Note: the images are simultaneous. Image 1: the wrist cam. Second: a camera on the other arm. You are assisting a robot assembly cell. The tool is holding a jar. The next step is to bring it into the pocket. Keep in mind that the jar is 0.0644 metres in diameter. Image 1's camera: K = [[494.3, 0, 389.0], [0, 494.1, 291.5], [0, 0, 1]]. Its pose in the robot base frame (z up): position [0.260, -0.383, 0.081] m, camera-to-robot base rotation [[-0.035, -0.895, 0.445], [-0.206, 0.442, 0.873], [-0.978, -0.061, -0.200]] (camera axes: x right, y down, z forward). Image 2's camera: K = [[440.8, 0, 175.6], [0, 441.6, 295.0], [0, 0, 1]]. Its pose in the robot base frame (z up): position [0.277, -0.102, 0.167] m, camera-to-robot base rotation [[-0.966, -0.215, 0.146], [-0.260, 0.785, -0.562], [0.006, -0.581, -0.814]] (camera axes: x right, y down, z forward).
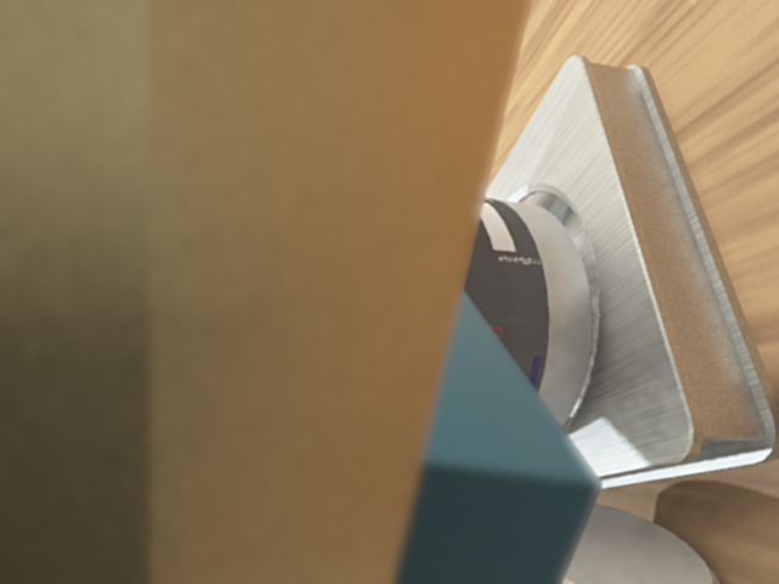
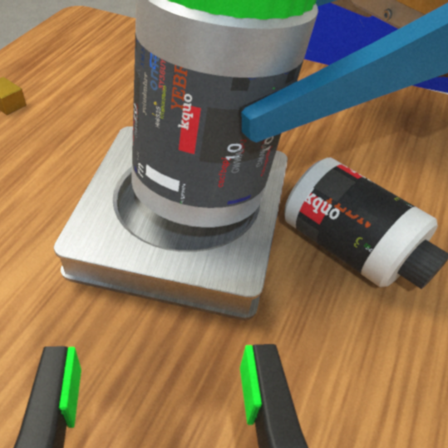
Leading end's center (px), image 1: [513, 324]
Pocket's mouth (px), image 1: [518, 315]
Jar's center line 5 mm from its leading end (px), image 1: [497, 323]
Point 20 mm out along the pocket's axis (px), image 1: [451, 311]
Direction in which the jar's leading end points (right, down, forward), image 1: [0.95, 0.05, 0.32]
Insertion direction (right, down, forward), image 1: [0.98, 0.06, 0.20]
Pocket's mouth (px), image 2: [186, 196]
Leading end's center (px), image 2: [196, 186]
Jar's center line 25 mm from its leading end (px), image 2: [204, 140]
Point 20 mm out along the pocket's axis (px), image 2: [187, 163]
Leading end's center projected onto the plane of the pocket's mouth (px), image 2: [196, 193]
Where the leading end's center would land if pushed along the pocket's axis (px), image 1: [527, 324]

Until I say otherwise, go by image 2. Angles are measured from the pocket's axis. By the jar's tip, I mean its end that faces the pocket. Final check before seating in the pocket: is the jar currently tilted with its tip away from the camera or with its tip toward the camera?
It is tilted with its tip 5° toward the camera.

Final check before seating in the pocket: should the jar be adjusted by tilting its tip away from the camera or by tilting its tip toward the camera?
It should be adjusted by tilting its tip 5° away from the camera.

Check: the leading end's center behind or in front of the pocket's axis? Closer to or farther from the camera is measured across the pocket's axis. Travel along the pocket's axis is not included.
Behind

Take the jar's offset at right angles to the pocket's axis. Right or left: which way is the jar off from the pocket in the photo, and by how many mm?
Right, 5 mm

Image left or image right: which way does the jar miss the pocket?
Image right

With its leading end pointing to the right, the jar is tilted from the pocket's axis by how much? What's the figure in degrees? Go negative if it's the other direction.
-5

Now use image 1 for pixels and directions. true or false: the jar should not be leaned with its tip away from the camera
true

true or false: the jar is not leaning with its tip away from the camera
false
